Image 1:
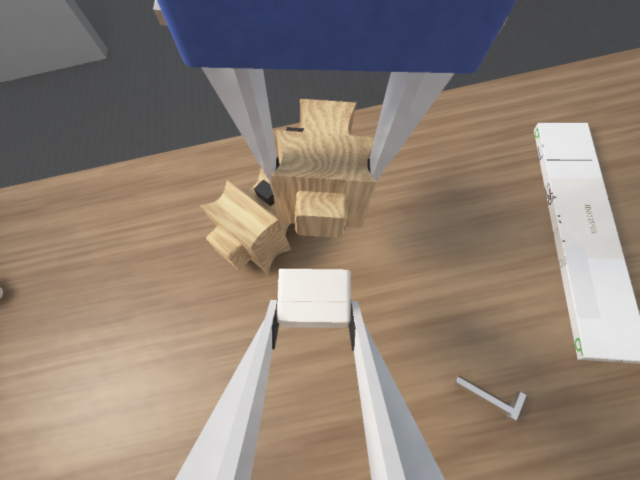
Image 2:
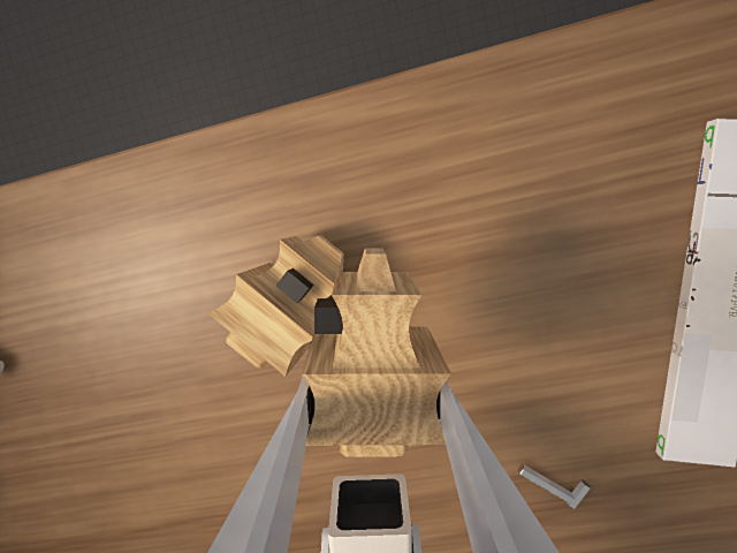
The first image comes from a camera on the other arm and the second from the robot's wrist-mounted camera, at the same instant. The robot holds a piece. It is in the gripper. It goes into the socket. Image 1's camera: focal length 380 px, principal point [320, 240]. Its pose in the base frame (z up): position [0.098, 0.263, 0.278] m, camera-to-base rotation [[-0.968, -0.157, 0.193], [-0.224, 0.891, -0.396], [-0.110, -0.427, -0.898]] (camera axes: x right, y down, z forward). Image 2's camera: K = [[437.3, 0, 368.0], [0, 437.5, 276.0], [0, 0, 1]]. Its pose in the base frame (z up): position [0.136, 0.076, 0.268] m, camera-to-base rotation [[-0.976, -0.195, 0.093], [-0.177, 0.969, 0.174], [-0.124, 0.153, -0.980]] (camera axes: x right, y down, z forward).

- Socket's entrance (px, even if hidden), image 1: [314, 276]
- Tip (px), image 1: [320, 227]
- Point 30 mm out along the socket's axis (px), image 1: [315, 221]
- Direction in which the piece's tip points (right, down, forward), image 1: [-0.05, 0.92, -0.39]
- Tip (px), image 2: [373, 438]
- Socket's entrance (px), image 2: [369, 502]
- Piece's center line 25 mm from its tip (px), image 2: [373, 383]
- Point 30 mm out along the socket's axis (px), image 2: [367, 443]
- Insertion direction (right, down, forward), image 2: [0.04, 0.96, 0.29]
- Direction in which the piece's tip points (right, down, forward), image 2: [-0.01, 0.98, 0.19]
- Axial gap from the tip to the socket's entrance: 29 mm
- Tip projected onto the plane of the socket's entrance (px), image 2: [375, 493]
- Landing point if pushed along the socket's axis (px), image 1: [319, 278]
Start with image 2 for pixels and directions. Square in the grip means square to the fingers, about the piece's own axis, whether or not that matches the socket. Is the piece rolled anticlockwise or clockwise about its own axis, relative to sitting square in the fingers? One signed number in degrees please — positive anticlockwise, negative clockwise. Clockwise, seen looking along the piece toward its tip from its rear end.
1
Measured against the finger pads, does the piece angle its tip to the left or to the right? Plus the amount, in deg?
Left, 3 degrees
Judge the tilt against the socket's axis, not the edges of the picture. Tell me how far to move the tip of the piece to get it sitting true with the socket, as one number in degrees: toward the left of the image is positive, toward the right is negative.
-3°
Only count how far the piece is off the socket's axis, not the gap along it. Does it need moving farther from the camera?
No.
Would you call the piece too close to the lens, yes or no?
No
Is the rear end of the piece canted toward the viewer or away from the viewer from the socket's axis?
Away
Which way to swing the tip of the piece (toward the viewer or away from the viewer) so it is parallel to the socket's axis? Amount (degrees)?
Away, 5 degrees
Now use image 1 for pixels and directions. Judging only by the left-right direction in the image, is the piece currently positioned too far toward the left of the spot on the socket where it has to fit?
No
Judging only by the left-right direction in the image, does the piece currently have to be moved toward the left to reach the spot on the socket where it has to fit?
Yes
